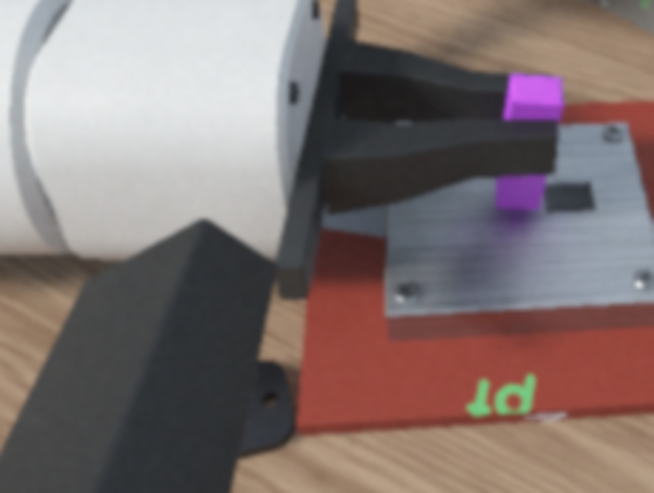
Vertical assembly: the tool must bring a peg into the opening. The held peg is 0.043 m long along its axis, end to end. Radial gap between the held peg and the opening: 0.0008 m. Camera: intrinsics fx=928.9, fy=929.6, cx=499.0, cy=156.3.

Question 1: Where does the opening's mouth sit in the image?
(568, 197)
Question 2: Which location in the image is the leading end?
(516, 196)
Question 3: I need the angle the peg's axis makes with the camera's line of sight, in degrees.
37
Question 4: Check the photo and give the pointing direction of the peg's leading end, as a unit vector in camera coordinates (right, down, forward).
[-0.10, 0.63, 0.77]
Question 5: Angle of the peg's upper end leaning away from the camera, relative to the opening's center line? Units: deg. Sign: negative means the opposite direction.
-3
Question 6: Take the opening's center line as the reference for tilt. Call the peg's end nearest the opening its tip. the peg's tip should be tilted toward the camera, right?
yes
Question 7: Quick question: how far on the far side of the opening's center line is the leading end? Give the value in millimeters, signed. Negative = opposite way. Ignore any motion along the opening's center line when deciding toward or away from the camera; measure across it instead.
-2.1
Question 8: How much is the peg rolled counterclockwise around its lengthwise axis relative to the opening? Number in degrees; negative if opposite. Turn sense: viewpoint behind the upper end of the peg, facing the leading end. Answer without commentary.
-4
